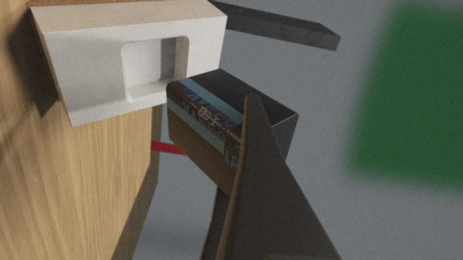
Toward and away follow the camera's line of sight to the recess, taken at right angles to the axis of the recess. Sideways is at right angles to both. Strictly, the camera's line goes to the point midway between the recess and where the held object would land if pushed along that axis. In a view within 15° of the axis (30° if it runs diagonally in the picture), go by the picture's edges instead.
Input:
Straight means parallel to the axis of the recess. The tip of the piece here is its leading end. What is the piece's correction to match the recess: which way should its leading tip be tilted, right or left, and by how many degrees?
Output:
Right, 9 degrees
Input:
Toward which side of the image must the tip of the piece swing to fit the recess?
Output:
Right
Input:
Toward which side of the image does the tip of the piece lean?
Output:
Left
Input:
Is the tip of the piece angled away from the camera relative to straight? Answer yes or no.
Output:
yes
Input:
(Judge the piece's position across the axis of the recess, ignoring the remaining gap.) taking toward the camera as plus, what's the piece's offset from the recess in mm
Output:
-3.3 mm
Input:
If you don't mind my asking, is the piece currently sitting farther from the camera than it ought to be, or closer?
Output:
farther
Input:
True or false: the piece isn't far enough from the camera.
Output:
False
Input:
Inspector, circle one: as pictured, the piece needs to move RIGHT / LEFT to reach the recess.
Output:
Left
